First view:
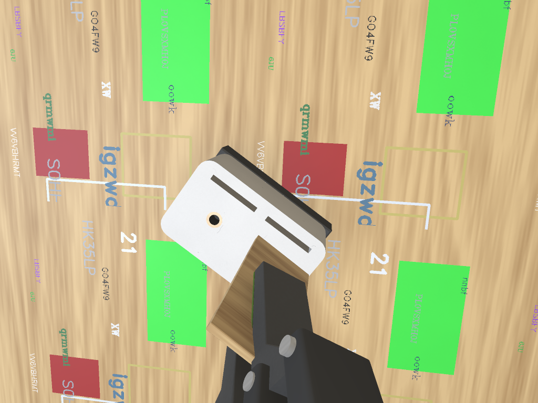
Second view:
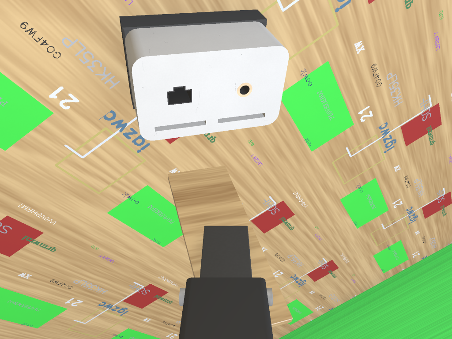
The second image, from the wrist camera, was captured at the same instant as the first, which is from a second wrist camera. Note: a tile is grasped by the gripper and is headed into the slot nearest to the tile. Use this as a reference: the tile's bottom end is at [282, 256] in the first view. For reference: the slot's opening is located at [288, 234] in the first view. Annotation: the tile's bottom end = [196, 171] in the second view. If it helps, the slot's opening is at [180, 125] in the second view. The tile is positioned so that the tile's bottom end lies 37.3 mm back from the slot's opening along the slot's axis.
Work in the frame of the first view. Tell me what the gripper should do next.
Move the tile 0.10 cm to the far side. Then guide it straight in.
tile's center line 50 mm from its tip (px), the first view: [266, 307]
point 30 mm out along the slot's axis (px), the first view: [282, 253]
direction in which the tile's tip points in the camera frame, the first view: [0.13, -0.21, 0.97]
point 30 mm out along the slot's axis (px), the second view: [193, 160]
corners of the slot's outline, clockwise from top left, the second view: [154, 127], [206, 120], [206, 124], [155, 131]
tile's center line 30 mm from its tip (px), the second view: [213, 217]
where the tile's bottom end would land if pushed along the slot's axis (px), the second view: [181, 127]
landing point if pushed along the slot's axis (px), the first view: [289, 233]
